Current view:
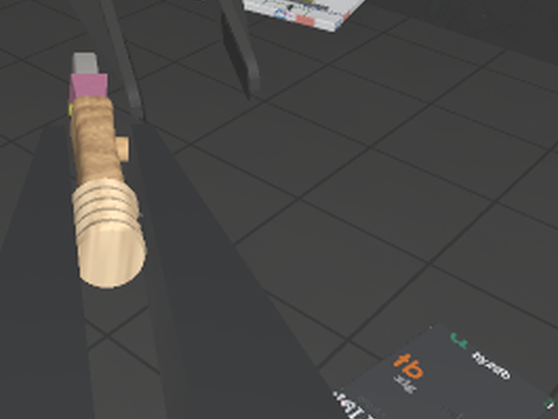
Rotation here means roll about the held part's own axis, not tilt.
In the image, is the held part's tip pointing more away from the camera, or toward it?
Away
